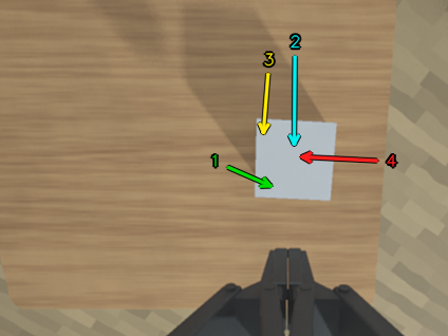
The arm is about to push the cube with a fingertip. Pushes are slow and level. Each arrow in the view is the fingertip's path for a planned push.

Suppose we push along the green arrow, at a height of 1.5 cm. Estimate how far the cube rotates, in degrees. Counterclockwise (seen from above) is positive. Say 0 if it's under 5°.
31
